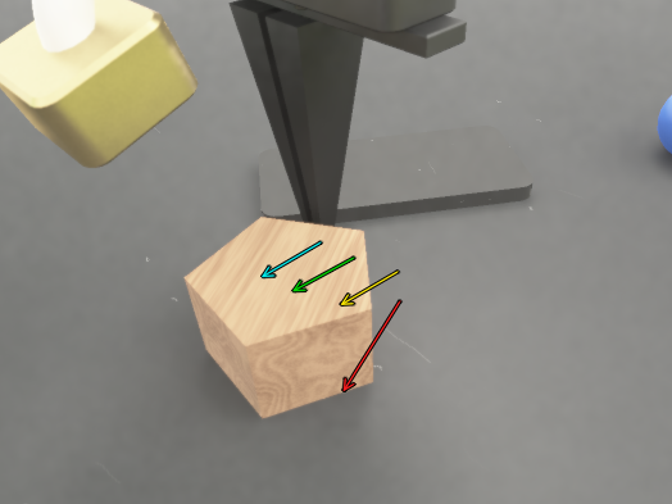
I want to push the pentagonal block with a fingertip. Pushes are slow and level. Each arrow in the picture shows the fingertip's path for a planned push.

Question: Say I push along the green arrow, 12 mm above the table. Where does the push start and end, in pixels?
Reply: From (353, 257) to (293, 290)

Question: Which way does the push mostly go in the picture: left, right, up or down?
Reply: left

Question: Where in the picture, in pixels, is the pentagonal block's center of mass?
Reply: (291, 309)

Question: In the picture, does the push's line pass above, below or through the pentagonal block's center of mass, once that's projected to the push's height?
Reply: Above it

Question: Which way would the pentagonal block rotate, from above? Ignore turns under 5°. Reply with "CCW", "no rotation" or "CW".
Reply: CCW
